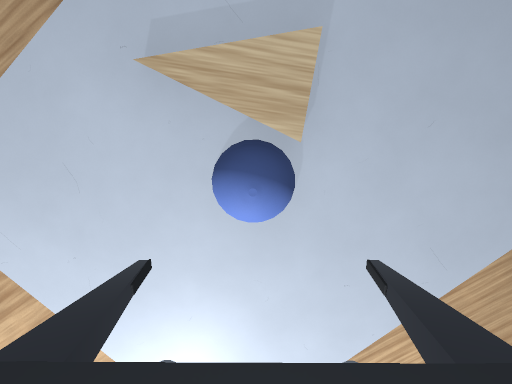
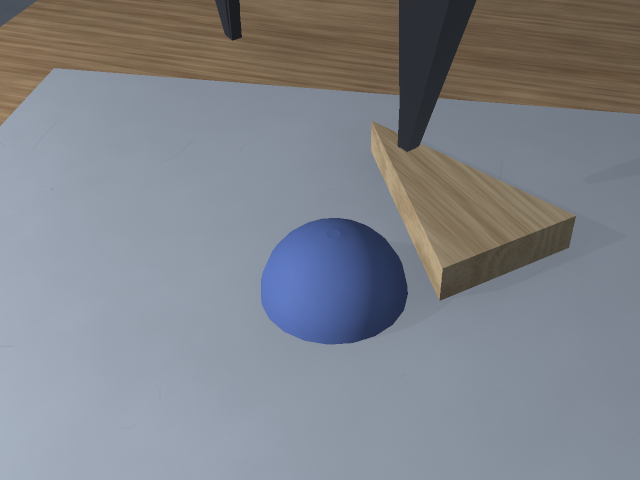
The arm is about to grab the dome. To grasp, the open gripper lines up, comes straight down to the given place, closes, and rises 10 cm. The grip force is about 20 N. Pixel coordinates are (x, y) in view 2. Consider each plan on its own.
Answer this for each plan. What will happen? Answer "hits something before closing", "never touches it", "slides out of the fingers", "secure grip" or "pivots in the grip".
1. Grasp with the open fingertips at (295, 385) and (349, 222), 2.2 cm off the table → hits something before closing
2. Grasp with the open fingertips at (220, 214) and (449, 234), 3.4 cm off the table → never touches it
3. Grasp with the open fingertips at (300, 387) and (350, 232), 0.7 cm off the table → secure grip
